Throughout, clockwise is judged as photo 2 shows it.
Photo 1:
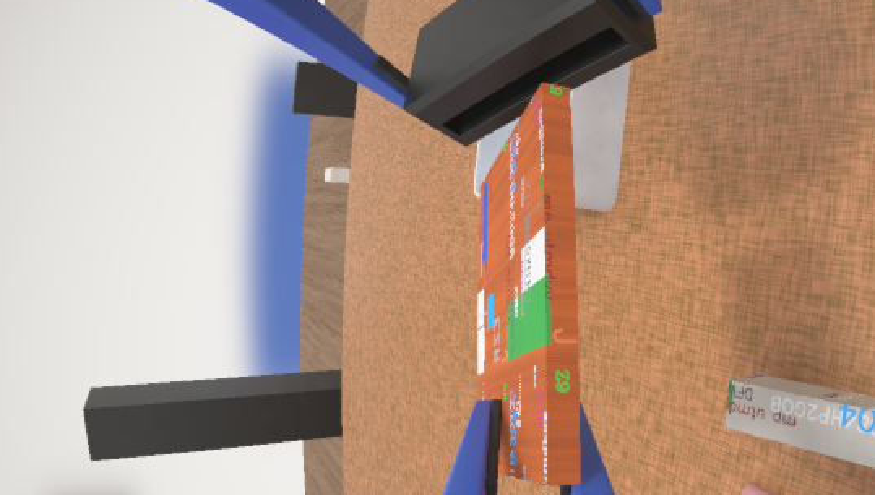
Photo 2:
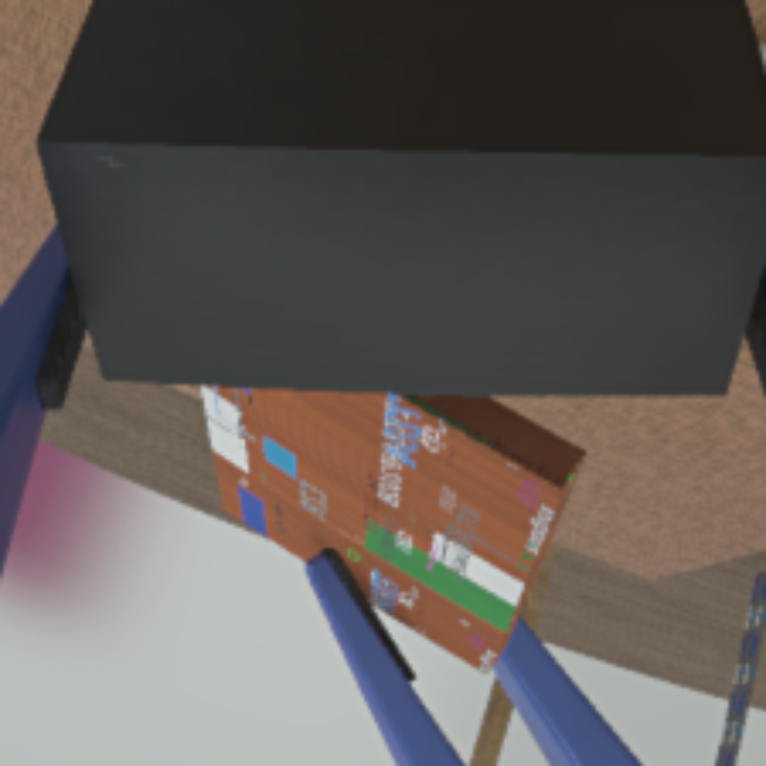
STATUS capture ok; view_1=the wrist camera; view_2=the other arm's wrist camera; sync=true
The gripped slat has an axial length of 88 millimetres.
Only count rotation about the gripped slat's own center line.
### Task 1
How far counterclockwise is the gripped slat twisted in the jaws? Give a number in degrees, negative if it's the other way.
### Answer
+17.4
